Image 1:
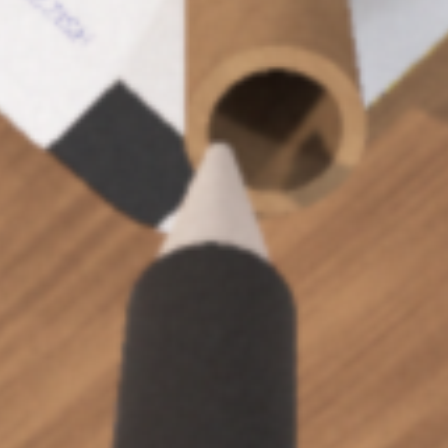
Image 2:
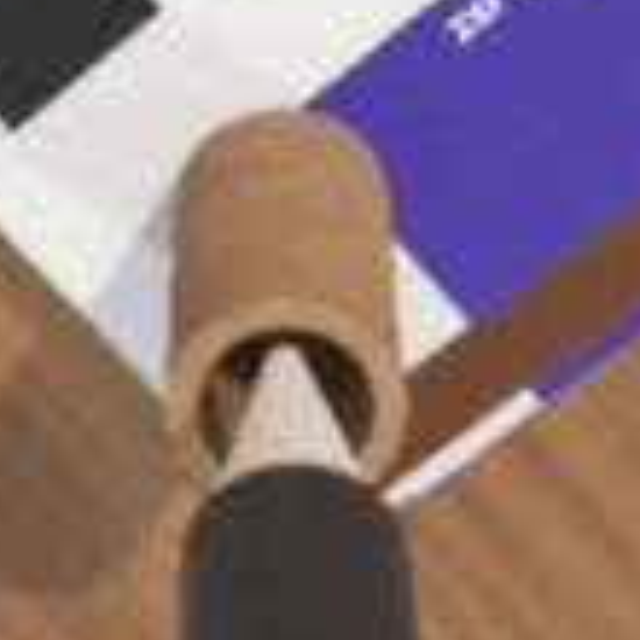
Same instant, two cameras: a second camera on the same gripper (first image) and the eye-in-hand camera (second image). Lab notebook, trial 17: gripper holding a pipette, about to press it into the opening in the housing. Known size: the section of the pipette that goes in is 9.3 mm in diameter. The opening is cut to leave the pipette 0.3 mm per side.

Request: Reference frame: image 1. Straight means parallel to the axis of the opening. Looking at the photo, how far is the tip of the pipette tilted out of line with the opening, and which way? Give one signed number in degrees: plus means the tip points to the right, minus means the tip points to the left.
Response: 2°
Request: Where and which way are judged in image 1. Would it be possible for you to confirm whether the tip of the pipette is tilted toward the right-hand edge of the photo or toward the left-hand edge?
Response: It is tilted toward the right-hand edge.
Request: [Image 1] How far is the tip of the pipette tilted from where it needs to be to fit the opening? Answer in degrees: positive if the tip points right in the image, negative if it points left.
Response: +2°
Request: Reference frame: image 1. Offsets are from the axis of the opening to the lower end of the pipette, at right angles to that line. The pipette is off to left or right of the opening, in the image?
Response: Left
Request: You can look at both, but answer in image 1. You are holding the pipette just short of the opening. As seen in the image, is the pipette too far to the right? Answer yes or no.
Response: No
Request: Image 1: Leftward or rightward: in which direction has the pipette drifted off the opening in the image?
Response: Leftward
